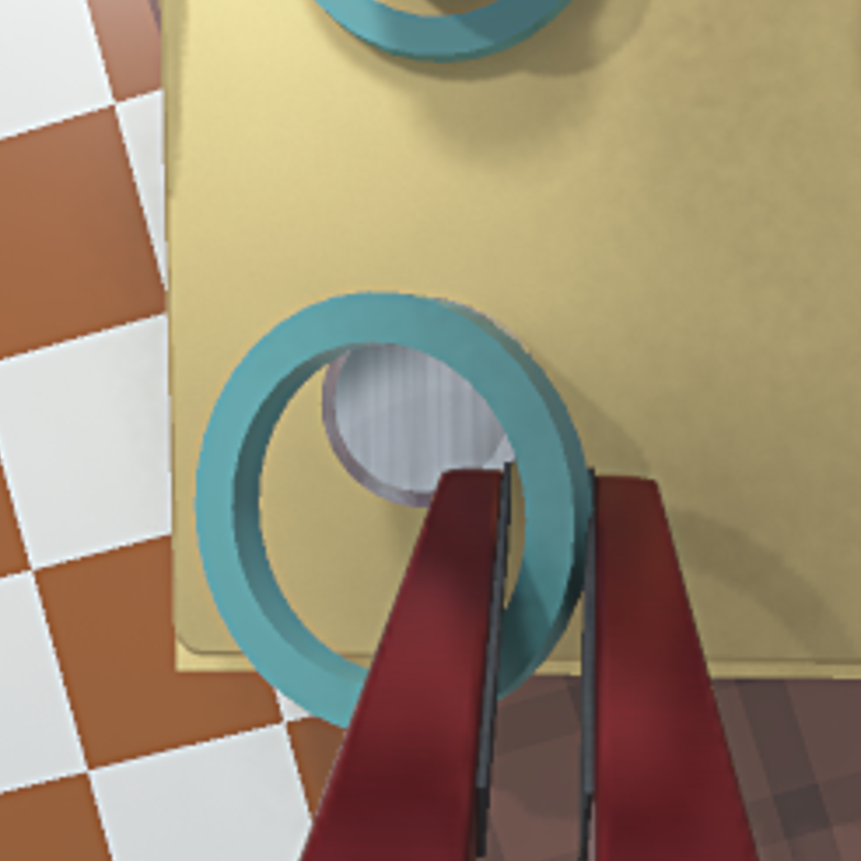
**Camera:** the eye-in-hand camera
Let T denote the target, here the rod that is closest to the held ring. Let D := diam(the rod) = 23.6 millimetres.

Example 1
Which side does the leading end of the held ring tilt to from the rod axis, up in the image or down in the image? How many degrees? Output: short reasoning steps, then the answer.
Leading end at x=395, y=509
10 mm back along its center line: x=338, y=519
If it were straight, that would be at x=375, y=521
The difference has a component of 1.2 px up in the image
At about 10.95 px/mm, that's 1.2 / 10.95 = 0.1 mm
Its back end leans asin(0.1 / 10) = 1° that way, so its leading end points down in the image
So: Down, 1°
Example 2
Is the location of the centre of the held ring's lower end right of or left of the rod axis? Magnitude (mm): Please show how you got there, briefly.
Leading end at x=395, y=509, rod at x=421, y=403
Gap along the axis ≈ 16.7 mm
Pushed straight on, it lands at x=422, y=493
Its miss has a component of 0.4 px right
Scale that way ≈ 8.95 px/mm
Offset = 0.4 / 8.95 = 0.0 mm
So: 0.0 mm
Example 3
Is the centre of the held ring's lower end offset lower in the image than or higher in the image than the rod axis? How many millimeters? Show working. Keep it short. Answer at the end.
Leading end at x=395, y=509, rod at x=421, y=403
Gap along the axis ≈ 16.7 mm
Pushed straight on, it lands at x=422, y=493
Its miss has a component of 90.6 px down in the image
Scale that way ≈ 9.04 px/mm
Offset = 90.6 / 9.04 = 10.0 mm
So: Lower, 10.0 mm
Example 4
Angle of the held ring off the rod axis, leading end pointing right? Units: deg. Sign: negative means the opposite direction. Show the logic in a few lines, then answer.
Leading end at x=395, y=509
10 mm back along its center line: x=338, y=519
If it were straight, that would be at x=375, y=521
The difference has a component of 38.3 px left
At about 10.82 px/mm, that's 38.3 / 10.82 = 3.5 mm
Its back end leans asin(3.5 / 10) = 20° that way, so its leading end points right
So: 20
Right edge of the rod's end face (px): x=509, y=403
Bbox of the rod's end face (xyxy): [335, 315, 509, 490]
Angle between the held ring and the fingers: 43°
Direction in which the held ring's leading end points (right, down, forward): [0.45, -0.03, 0.89]
